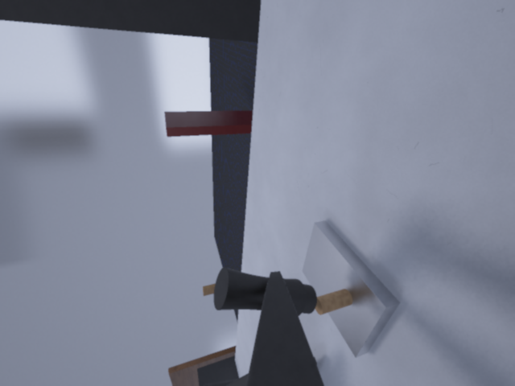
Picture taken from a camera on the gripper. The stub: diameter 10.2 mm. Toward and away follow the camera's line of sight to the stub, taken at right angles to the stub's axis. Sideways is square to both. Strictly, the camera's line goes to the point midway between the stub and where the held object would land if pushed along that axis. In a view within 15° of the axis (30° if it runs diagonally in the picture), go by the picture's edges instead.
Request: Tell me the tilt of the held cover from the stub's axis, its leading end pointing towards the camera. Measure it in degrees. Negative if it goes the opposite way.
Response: -16
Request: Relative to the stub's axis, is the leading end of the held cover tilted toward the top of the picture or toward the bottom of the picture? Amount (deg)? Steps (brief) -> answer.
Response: Leading end at [308, 299]
50 mm back along its center line: [234, 289]
If it were straight, that would be at [229, 322]
The difference has a component of 28.8 px toward the top of the picture
At about 1.99 px/mm, that's 28.8 / 1.99 = 14.5 mm
Its rear end leans asin(14.5 / 50) = 17° that way, so its leading end points toward the bottom of the picture
Answer: 17° down
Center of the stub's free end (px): [317, 306]
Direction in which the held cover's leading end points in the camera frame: [0.88, 0.27, 0.38]
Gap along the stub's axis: 4.3 mm
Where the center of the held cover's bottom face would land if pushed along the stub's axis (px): [314, 297]
